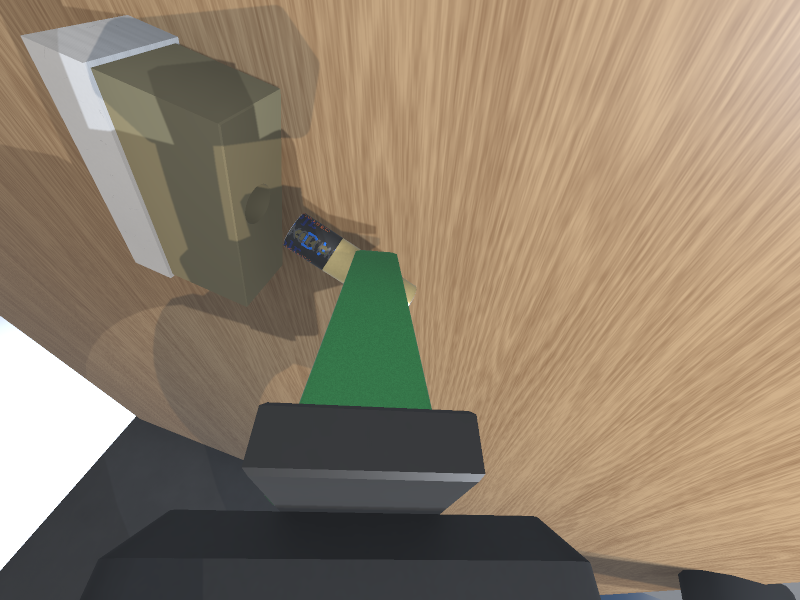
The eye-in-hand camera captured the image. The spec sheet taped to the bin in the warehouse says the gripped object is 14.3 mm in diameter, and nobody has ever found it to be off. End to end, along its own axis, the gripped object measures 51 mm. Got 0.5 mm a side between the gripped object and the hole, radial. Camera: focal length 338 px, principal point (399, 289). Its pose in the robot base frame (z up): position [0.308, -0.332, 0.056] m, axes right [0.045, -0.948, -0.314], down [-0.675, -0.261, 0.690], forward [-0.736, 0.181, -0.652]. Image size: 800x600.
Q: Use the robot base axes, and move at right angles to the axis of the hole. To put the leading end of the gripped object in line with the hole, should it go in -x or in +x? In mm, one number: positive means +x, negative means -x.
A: +2.8
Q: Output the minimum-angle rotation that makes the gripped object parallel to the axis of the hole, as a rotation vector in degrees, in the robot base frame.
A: [-2, 0, 16]
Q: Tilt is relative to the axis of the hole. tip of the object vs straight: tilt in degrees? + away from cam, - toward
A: -13°
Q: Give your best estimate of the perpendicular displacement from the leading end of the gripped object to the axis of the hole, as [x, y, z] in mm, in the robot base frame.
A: [2.8, -0.6, -1.4]
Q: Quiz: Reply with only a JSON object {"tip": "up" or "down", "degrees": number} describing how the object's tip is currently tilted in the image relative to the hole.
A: {"tip": "up", "degrees": 10}
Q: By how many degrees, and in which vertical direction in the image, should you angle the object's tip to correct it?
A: 10° down
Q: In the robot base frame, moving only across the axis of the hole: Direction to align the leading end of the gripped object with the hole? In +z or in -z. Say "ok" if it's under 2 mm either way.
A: ok
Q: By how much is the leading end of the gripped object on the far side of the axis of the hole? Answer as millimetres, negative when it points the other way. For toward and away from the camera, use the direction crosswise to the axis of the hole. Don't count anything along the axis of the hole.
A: +1.1
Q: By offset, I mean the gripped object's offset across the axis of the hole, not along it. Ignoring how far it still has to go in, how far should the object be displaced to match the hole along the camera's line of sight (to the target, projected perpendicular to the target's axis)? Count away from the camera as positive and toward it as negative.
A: -1.1 mm
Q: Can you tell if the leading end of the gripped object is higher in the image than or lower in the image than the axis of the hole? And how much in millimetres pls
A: Lower, 3.0 mm
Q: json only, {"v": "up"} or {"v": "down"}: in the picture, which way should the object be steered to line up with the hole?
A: {"v": "up"}
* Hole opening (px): (258, 204)
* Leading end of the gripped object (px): (293, 228)
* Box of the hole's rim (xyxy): [245, 183, 270, 224]
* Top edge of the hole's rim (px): (266, 184)
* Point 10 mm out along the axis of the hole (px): (283, 215)
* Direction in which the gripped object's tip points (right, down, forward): [-0.82, -0.53, -0.21]
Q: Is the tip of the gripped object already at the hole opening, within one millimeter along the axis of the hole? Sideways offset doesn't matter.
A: No
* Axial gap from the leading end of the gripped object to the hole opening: 14.7 mm
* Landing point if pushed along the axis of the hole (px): (256, 212)
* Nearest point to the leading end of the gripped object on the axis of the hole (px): (295, 220)
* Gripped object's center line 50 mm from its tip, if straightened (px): (420, 284)
